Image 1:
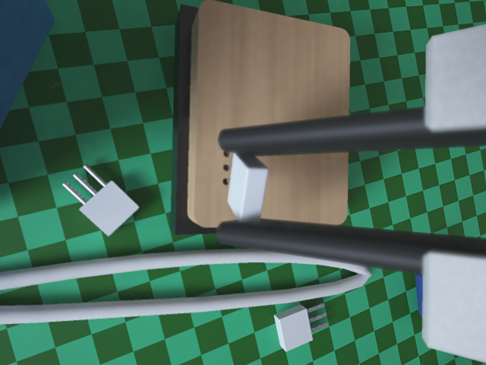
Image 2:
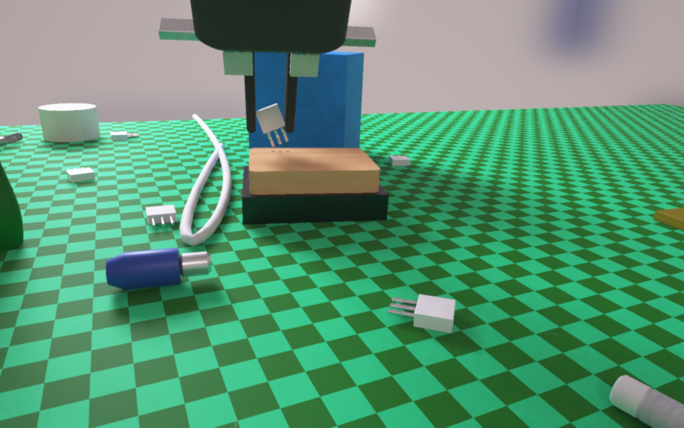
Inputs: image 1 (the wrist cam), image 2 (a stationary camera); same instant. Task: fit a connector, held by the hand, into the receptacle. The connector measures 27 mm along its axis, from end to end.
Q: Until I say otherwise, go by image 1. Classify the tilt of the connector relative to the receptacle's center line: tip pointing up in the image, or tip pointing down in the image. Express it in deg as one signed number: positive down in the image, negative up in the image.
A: -20

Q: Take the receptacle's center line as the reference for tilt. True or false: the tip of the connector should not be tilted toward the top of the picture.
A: True

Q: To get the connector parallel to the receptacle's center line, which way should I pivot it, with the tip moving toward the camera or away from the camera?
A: Toward

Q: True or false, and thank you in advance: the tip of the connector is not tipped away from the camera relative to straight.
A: False
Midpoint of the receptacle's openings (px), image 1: (226, 167)
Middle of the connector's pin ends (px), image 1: (231, 166)
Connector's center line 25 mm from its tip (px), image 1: (252, 194)
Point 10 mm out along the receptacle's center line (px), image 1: (235, 165)
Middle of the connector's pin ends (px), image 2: (280, 143)
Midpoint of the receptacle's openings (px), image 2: (280, 151)
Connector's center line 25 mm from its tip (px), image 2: (266, 109)
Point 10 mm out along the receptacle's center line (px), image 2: (280, 137)
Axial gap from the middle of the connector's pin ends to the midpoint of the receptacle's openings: 5 mm
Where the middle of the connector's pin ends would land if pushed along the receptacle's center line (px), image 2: (280, 151)
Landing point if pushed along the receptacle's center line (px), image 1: (227, 167)
